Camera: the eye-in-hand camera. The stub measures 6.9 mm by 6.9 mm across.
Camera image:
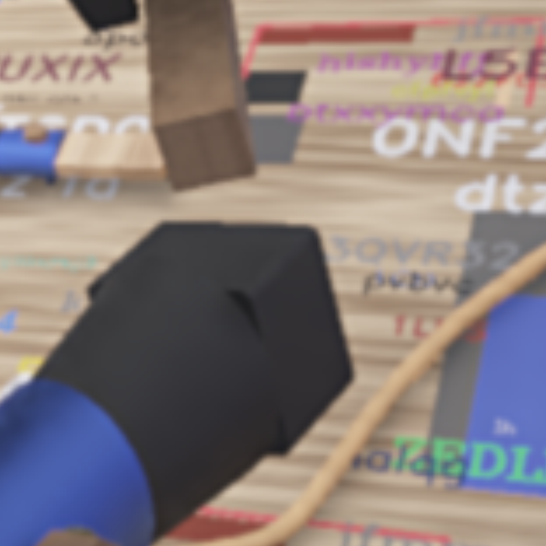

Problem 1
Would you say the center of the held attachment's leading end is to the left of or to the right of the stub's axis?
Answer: Right
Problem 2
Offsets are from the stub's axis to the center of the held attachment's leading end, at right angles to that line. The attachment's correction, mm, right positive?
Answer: -3 mm
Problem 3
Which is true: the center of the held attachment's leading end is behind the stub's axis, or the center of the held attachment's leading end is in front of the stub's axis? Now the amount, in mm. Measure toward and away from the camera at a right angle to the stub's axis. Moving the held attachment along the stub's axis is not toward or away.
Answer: 2 mm in front
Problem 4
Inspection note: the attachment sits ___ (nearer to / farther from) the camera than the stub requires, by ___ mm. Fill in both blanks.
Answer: Nearer to, 2 mm
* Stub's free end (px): (204, 151)
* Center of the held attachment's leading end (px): (255, 298)
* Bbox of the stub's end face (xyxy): [151, 107, 257, 193]
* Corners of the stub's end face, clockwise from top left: (151, 126), (235, 107), (257, 175), (174, 193)
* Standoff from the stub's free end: 25 mm
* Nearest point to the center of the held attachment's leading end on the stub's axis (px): (222, 326)
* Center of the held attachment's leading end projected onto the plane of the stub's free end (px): (233, 125)
